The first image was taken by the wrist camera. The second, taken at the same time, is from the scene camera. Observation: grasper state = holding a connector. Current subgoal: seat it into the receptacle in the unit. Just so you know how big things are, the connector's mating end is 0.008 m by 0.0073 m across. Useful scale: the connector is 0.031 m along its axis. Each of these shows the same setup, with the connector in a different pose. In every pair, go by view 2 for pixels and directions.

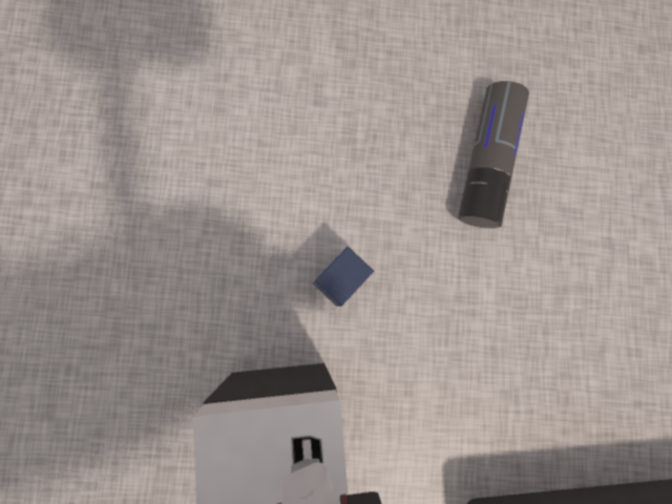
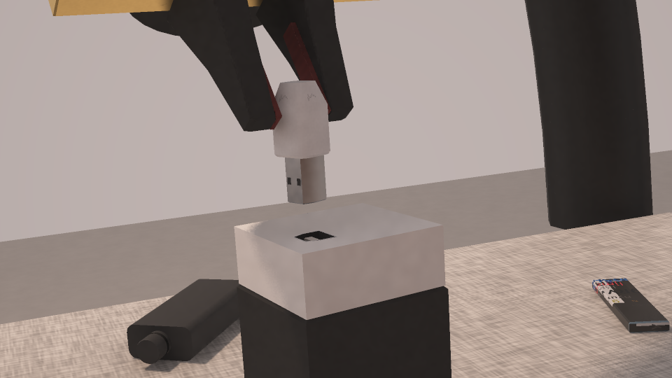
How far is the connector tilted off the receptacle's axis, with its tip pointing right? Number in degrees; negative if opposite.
0
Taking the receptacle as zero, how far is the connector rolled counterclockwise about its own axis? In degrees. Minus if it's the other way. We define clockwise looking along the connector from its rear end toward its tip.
+16
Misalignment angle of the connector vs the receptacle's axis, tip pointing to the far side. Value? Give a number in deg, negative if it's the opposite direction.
0
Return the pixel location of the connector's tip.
(305, 200)
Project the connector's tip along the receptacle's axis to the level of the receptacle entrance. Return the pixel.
(308, 234)

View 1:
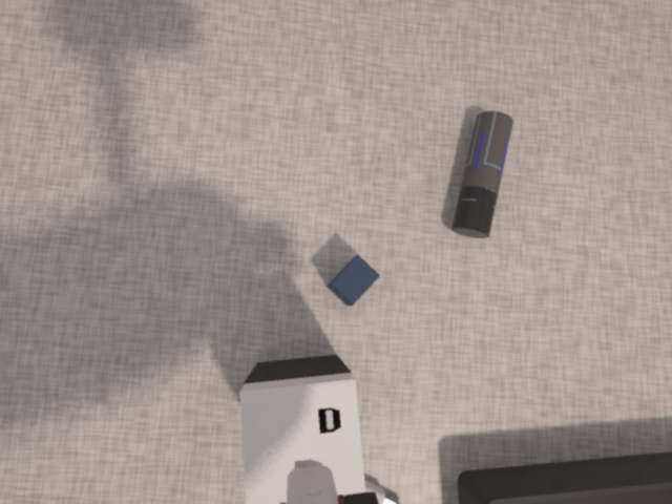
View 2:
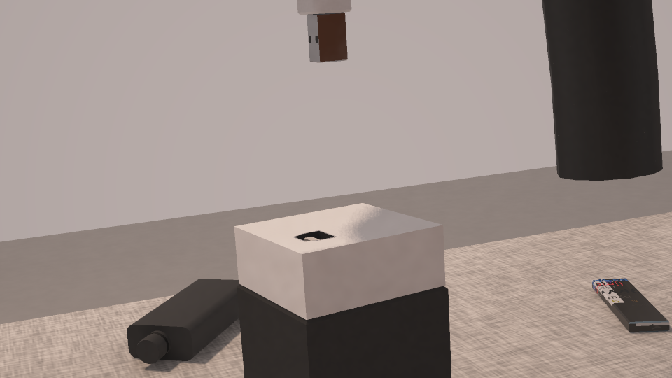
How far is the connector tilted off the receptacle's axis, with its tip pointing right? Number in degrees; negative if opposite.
0
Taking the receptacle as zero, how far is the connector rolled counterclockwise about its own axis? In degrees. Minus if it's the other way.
-1
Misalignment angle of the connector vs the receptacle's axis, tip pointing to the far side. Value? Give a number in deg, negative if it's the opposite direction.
+1
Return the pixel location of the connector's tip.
(327, 61)
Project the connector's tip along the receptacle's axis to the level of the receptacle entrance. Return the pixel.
(337, 228)
